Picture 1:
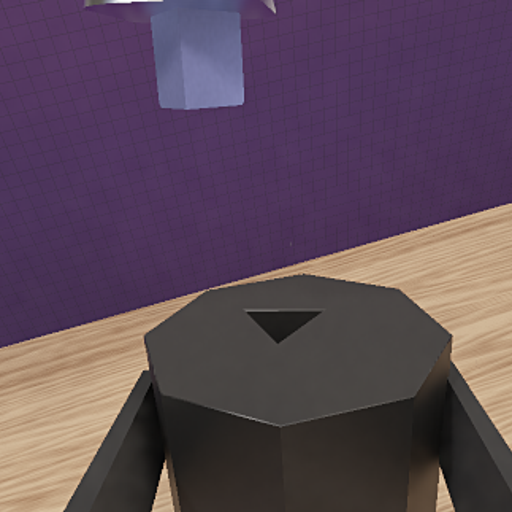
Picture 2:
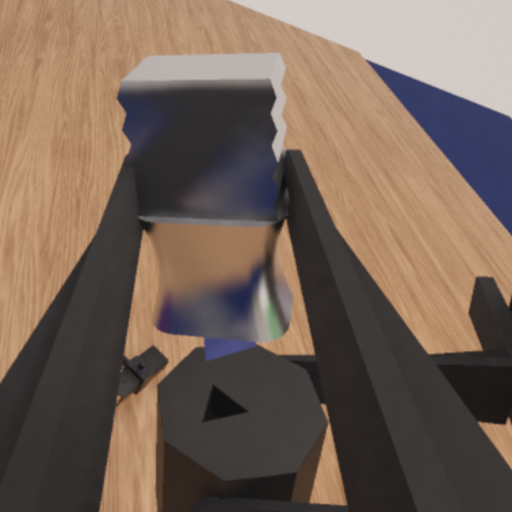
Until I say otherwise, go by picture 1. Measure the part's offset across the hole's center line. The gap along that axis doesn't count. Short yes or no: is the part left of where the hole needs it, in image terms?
Yes
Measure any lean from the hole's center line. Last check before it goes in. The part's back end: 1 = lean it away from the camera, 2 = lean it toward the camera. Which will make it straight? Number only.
2
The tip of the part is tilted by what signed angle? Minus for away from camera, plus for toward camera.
+8°
